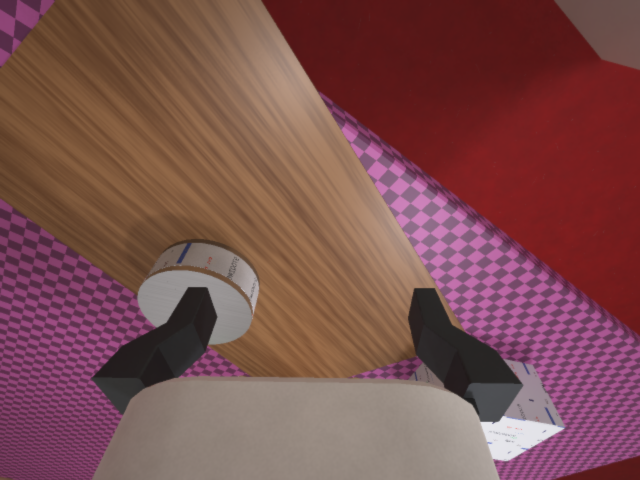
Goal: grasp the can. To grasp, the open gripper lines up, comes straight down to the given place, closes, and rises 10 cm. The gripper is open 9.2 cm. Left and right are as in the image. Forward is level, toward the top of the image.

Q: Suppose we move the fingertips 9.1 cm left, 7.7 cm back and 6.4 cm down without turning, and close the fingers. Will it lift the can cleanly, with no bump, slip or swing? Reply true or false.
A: true

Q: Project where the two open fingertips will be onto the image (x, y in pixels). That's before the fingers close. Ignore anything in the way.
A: (139, 303) and (257, 304)
